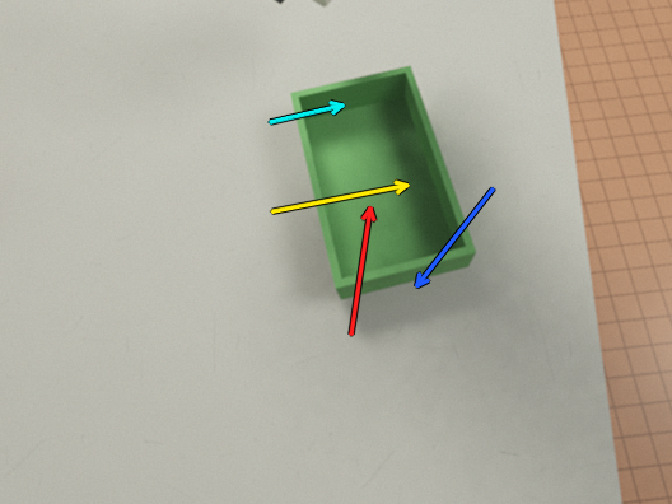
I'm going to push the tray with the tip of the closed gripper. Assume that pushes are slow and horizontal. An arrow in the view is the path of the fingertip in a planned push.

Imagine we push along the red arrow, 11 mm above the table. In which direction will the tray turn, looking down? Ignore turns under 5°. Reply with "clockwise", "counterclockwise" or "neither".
neither
